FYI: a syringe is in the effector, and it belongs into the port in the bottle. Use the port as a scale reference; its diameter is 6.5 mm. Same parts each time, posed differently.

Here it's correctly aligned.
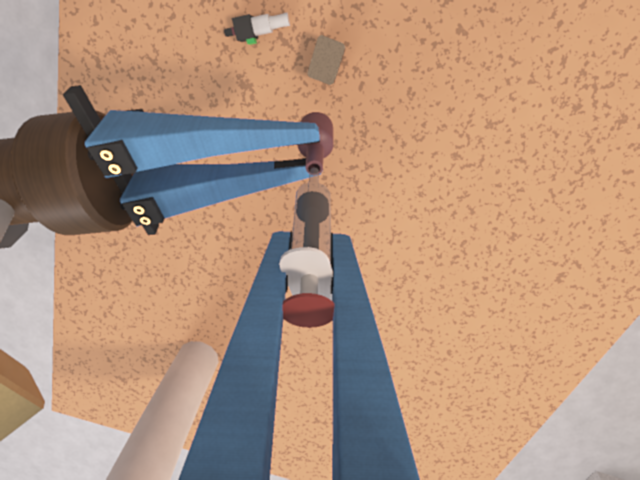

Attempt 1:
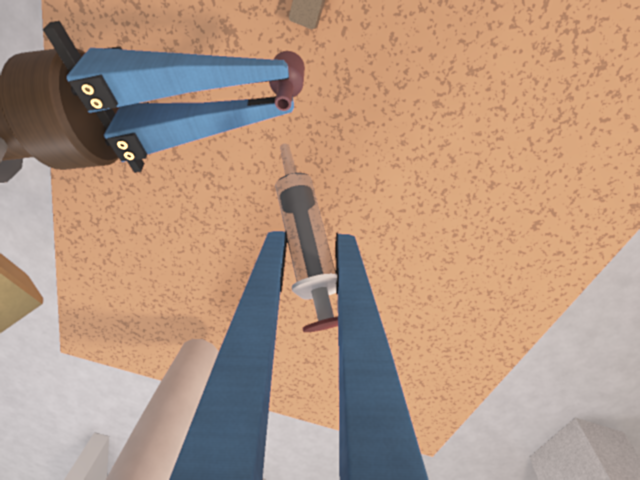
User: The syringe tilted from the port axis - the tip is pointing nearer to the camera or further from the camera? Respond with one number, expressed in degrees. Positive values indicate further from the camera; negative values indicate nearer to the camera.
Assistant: -15
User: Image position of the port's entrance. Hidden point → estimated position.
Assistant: (283, 104)
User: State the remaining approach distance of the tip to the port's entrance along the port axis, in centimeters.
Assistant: 4.5 cm
